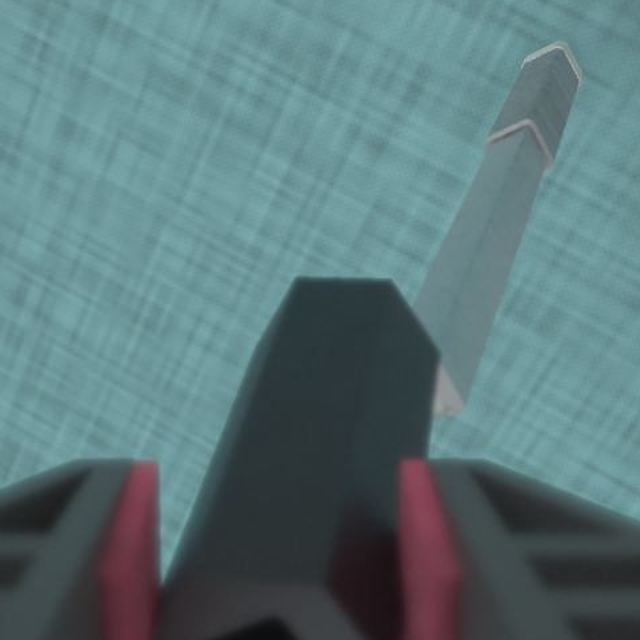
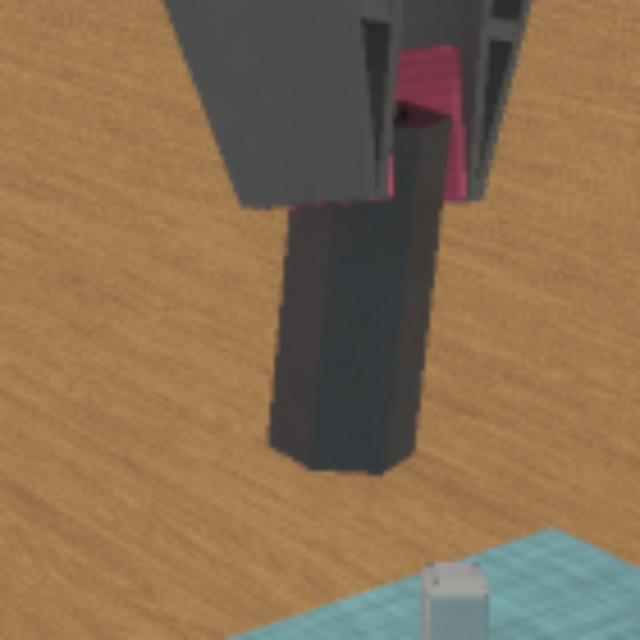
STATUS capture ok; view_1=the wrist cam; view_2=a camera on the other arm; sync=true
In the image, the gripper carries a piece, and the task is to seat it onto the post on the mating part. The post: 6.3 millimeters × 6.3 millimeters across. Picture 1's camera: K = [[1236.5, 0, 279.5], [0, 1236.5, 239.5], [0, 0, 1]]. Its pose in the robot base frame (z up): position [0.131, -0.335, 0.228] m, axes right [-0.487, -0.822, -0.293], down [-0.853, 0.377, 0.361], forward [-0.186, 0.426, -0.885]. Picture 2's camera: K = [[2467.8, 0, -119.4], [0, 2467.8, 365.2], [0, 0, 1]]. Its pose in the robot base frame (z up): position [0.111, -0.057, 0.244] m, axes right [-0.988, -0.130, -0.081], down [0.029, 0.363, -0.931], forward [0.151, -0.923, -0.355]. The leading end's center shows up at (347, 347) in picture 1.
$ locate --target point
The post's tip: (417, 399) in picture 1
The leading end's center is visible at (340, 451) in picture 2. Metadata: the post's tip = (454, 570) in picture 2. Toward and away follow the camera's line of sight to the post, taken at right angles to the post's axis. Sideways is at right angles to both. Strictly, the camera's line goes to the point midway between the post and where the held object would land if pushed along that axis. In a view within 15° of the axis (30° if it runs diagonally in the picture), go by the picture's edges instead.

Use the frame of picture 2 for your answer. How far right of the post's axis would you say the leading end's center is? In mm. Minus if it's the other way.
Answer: -11
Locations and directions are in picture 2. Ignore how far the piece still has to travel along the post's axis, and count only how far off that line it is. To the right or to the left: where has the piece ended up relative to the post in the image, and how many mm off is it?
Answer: To the left, 11 mm
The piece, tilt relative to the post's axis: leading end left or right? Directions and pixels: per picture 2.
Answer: Left
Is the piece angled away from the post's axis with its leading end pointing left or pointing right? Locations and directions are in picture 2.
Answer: Left
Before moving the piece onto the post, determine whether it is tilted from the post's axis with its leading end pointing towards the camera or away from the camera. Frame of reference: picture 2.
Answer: Towards
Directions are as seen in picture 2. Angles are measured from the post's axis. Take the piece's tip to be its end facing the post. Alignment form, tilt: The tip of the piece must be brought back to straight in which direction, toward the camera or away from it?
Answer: The tip must be brought back 4.2° away from the camera.
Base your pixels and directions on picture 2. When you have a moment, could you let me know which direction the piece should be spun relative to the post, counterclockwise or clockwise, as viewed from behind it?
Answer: Clockwise
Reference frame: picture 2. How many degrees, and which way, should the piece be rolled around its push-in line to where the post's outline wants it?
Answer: 1.7° clockwise.
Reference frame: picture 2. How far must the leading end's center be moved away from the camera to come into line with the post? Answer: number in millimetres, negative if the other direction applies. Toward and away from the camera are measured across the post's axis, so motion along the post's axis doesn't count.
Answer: -2
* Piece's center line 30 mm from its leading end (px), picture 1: (280, 604)
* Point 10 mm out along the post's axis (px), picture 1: (395, 455)
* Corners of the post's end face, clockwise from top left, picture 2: (426, 559), (477, 558), (482, 580), (431, 581)
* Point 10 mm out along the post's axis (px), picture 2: (454, 481)
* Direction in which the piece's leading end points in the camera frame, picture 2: [-0.04, 0.95, 0.31]
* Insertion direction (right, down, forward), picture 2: [0.08, 0.93, 0.36]
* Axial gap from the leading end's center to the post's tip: 13 mm
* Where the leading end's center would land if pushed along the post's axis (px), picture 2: (342, 562)
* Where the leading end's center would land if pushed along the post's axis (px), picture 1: (381, 286)
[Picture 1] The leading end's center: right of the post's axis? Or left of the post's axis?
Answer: Left
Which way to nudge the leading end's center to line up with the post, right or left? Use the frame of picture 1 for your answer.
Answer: Right
